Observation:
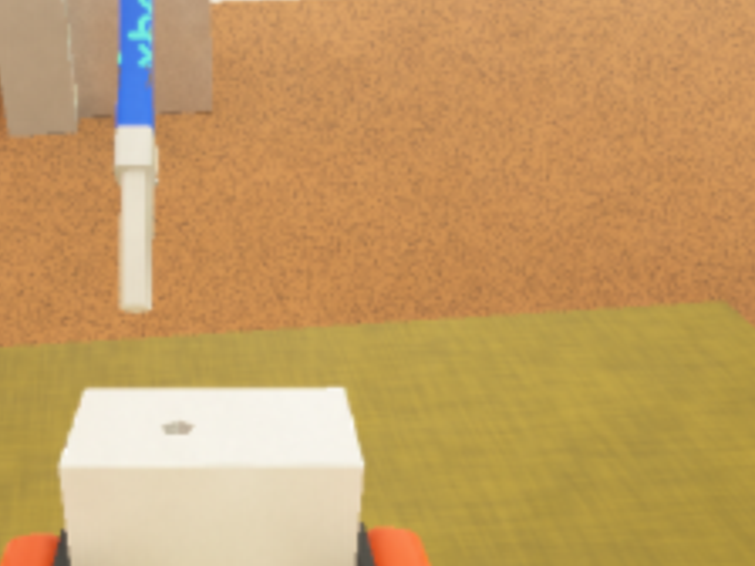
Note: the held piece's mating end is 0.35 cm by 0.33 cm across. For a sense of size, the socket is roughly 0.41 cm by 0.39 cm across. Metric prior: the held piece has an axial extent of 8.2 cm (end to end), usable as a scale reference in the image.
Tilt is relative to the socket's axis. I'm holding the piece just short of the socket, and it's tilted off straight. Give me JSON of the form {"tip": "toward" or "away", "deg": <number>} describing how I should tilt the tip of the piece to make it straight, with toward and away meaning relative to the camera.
{"tip": "away", "deg": 34.6}

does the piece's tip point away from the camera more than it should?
no

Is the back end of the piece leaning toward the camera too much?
No

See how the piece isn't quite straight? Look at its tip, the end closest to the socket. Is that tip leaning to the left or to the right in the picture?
Left

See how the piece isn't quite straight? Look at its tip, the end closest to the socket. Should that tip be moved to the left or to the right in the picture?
Right

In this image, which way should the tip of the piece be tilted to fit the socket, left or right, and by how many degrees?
Right, 3.0 degrees

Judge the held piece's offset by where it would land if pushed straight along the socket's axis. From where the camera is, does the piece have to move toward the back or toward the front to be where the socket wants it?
front

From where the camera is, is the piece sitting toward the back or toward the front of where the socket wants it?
back

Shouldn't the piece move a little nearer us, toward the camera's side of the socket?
Yes

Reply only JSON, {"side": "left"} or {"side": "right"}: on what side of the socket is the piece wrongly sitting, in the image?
{"side": "left"}

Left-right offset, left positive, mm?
3.9 mm

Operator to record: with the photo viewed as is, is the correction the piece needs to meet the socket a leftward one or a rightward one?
Rightward
